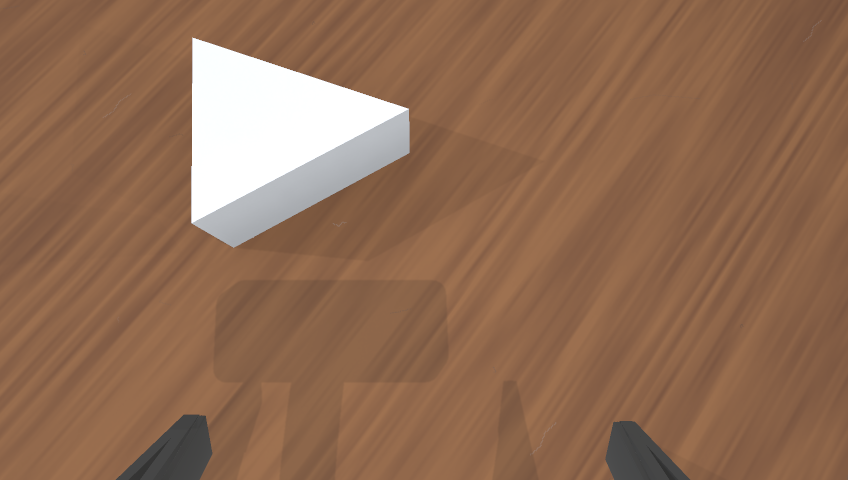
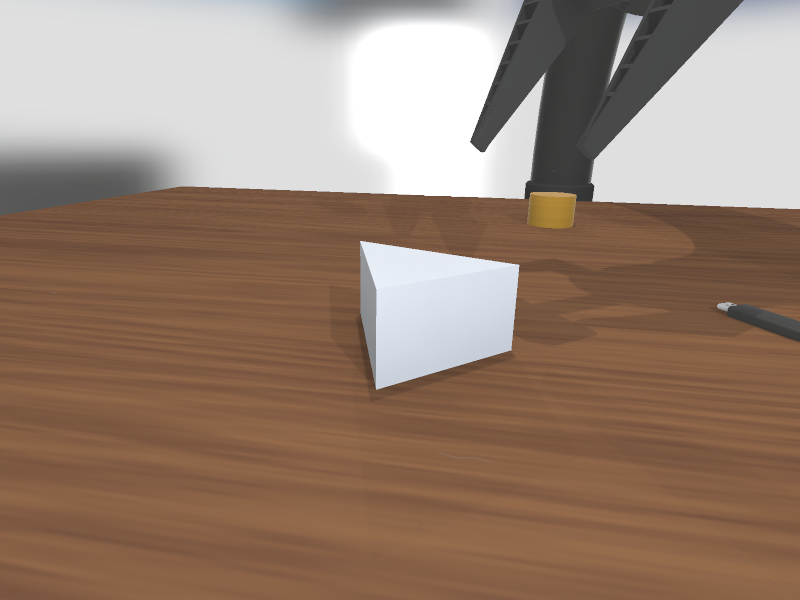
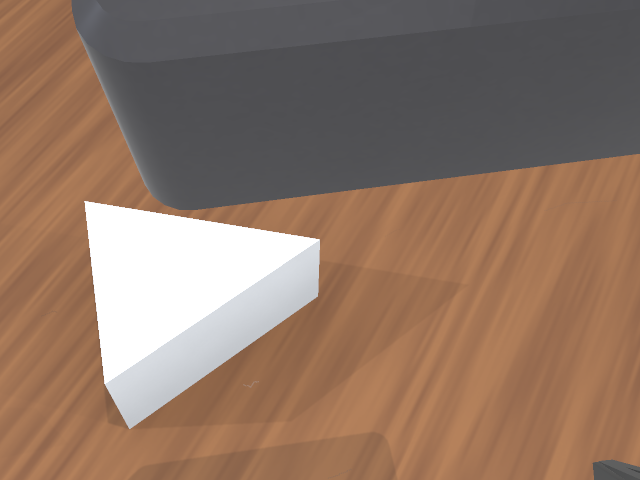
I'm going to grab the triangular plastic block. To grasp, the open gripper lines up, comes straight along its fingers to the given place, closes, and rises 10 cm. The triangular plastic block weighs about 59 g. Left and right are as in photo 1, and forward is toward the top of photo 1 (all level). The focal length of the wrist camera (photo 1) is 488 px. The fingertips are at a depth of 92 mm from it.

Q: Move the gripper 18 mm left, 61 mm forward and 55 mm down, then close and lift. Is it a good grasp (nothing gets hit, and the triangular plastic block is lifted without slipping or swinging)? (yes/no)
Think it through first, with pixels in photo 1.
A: Open fingertips: (242, 204) and (473, 210)
Their height above the table: 17 mm
Way in: a finger hits the triangular plastic block at (205, 215).
Answer: no

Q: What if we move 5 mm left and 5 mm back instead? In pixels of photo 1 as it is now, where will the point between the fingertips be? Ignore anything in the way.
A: (381, 464)

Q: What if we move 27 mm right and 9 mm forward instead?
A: (550, 386)

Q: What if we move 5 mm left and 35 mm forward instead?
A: (387, 254)
